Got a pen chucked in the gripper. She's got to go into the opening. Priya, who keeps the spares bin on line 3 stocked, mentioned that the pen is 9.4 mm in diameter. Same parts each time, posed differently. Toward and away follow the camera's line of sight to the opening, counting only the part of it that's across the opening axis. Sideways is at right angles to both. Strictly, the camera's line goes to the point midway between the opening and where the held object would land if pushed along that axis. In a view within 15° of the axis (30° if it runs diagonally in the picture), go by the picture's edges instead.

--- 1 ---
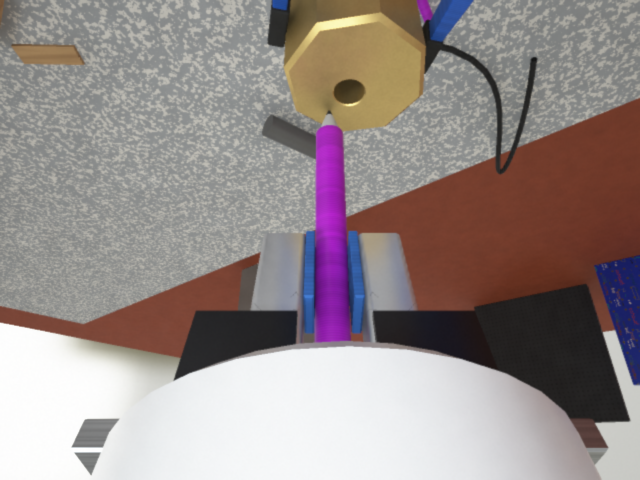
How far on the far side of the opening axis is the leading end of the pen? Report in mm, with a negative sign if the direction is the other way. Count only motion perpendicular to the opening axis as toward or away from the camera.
7.6
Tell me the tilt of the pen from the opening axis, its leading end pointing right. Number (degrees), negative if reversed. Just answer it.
0.0
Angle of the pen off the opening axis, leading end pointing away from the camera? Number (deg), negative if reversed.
0.0
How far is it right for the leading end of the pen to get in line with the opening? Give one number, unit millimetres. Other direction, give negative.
7.1
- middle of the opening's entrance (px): [349, 92]

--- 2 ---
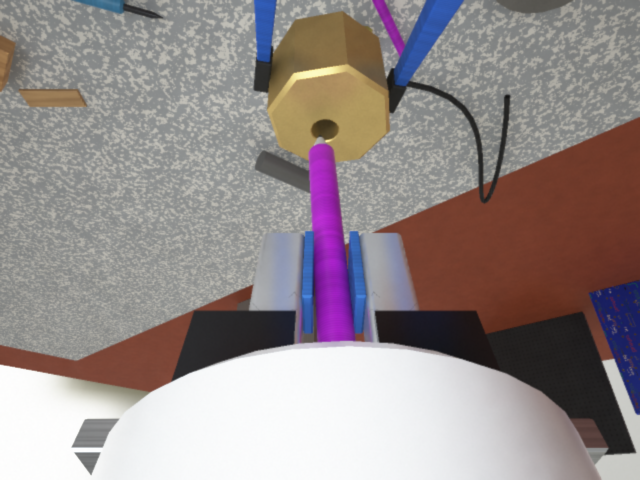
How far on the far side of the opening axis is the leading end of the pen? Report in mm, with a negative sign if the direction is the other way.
-1.9
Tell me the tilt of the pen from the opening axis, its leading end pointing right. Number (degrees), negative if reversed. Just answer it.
-1.8
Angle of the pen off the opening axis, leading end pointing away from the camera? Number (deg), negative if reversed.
6.8
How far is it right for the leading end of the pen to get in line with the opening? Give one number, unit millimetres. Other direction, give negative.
2.0
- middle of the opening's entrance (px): [325, 130]

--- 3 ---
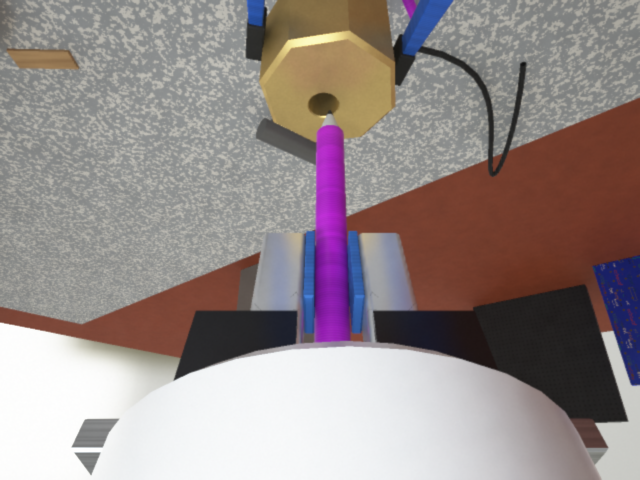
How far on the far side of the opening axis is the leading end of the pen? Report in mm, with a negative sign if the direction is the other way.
2.5
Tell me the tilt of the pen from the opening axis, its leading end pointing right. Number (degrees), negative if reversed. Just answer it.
0.1
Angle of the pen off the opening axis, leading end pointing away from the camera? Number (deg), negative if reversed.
0.0
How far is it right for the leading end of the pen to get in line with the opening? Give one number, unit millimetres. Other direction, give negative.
-2.2
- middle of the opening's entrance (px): [323, 105]

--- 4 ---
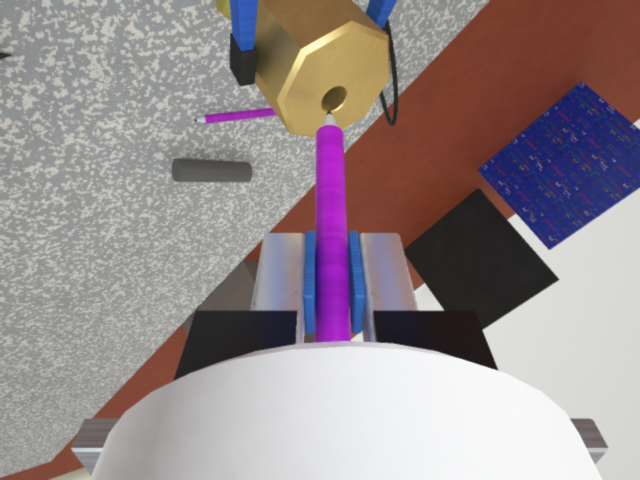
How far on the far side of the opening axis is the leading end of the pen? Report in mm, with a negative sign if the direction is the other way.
-3.8
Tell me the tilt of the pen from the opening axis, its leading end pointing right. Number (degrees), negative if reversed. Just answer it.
25.0
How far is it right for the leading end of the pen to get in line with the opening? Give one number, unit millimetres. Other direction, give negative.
4.0
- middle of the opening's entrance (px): [334, 99]
